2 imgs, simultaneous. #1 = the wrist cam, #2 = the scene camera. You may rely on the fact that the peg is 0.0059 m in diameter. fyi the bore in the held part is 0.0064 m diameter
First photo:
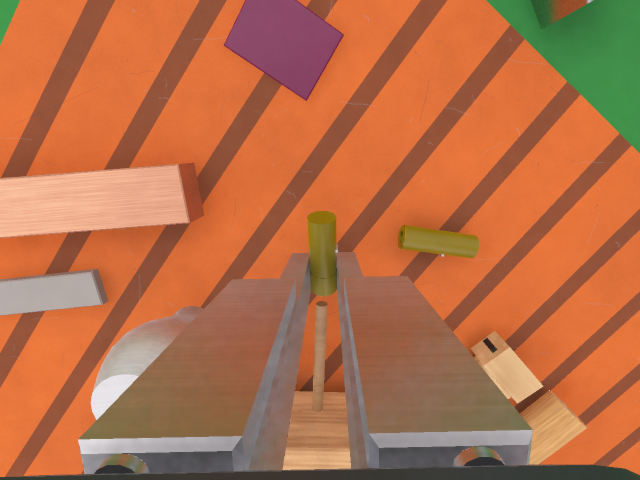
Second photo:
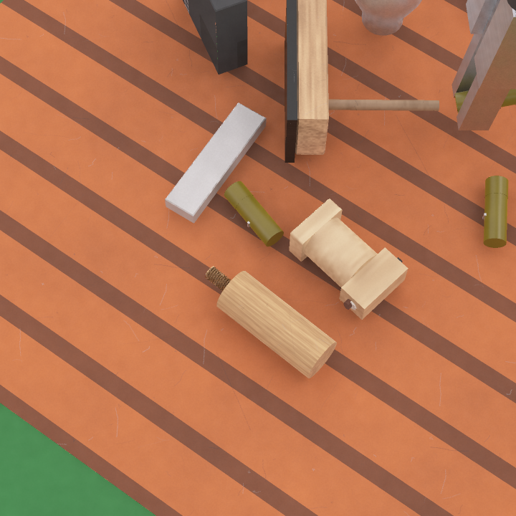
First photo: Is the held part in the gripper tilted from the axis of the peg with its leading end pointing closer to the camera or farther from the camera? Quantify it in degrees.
16° farther
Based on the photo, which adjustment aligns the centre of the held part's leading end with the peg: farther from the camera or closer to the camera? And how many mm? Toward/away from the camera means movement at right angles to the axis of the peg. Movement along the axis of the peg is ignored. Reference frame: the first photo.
3 mm farther
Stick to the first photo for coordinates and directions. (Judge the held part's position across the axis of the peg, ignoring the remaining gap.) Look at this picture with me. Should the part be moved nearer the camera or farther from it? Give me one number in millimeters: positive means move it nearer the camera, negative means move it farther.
-3 mm
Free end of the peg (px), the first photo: (321, 303)
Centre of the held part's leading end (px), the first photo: (324, 288)
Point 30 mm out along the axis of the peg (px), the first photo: (324, 246)
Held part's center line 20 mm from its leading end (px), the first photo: (322, 253)
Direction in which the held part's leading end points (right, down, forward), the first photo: [0.02, 0.85, 0.52]
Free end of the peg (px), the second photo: (438, 105)
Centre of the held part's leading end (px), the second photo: (456, 104)
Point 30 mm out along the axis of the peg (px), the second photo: (491, 106)
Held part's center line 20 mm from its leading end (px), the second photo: (492, 97)
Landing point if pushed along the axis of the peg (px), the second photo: (439, 104)
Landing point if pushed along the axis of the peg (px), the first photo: (323, 306)
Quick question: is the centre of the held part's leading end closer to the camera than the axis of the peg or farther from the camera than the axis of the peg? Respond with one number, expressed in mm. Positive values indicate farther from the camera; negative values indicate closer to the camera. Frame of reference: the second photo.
-3
